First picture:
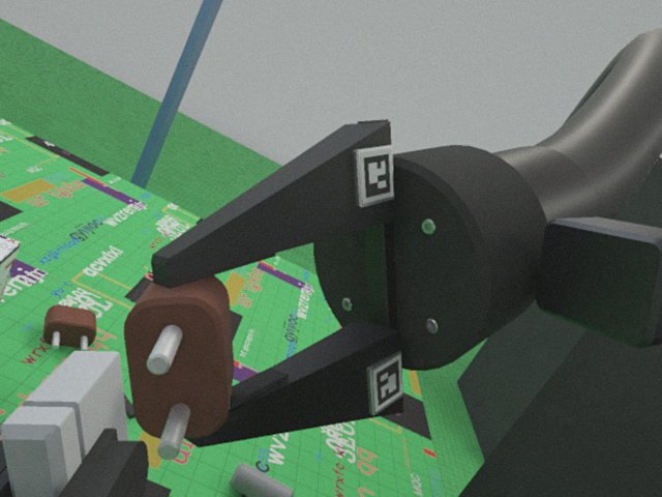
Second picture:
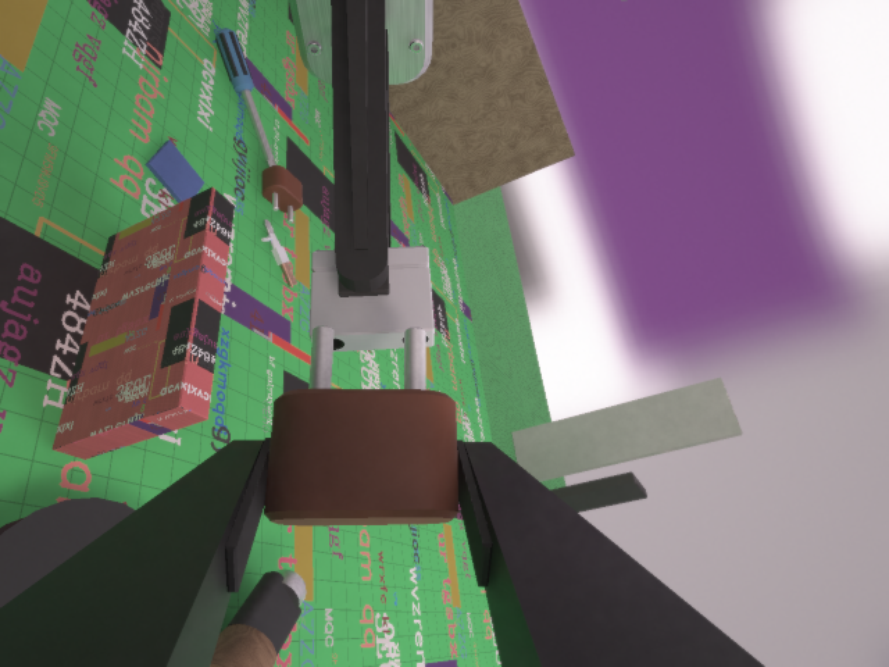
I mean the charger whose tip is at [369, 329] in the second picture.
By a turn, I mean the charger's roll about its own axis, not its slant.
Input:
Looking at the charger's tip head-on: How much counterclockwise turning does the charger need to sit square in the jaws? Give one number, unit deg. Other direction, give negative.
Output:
+3

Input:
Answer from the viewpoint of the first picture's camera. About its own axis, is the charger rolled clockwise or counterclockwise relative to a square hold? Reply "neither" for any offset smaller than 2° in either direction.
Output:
Clockwise
